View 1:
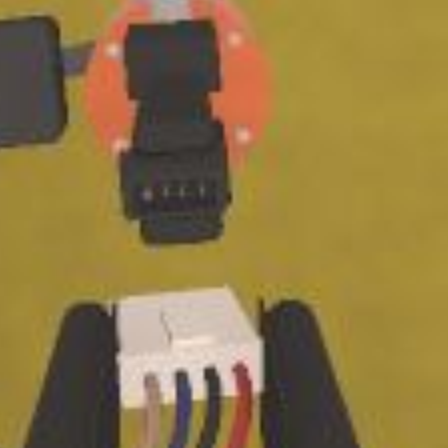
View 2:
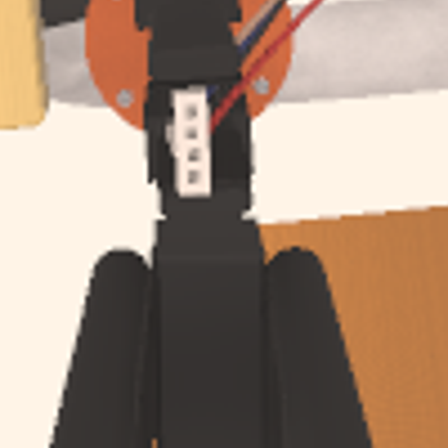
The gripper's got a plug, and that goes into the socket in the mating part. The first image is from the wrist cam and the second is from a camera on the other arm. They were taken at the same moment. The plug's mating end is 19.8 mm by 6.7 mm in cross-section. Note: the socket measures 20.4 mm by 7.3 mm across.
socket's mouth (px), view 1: (174, 195)
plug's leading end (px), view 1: (171, 312)
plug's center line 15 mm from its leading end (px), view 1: (186, 350)
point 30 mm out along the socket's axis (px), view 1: (173, 236)
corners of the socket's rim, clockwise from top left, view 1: (128, 183), (216, 176), (219, 208), (131, 215)
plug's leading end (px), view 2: (192, 144)
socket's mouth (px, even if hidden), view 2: (204, 285)
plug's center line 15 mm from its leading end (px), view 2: (191, 135)
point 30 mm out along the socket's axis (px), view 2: (197, 211)
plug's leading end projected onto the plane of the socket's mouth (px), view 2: (205, 285)
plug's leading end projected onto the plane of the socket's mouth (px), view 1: (174, 196)

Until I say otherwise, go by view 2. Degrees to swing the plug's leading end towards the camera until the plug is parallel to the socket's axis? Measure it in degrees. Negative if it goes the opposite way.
-9
